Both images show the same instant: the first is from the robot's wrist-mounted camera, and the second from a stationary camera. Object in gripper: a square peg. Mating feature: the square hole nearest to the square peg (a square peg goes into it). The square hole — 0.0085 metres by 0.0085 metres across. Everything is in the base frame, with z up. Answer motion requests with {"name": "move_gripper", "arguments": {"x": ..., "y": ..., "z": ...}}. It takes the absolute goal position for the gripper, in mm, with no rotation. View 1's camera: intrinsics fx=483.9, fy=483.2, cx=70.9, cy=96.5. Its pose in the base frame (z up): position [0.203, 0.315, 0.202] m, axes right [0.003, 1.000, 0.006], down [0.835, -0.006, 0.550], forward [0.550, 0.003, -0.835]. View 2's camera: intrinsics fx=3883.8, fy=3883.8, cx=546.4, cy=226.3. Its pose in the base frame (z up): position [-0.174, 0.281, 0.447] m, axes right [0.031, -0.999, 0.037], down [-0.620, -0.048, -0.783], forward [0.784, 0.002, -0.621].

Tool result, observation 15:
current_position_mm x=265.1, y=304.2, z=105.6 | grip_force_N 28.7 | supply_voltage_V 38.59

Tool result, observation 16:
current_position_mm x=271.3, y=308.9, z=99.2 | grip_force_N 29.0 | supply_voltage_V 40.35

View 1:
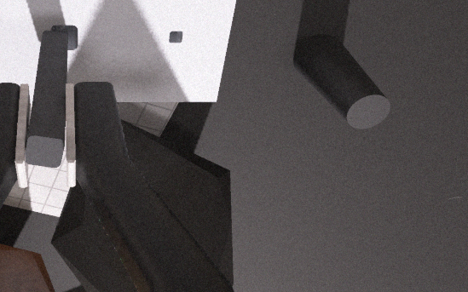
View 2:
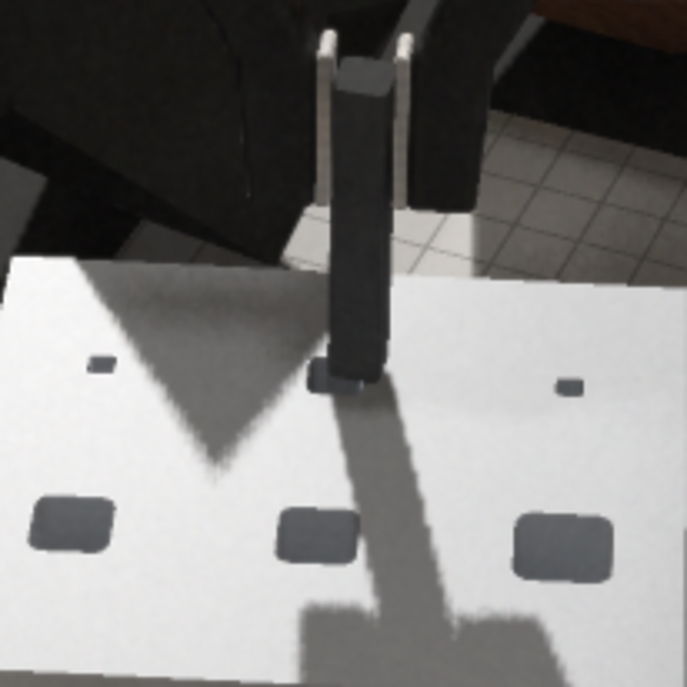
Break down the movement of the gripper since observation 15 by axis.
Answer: x=6.2, y=4.7, z=-6.4
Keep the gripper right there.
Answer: {"name": "move_gripper", "arguments": {"x": 271.3, "y": 308.9, "z": 99.2}}
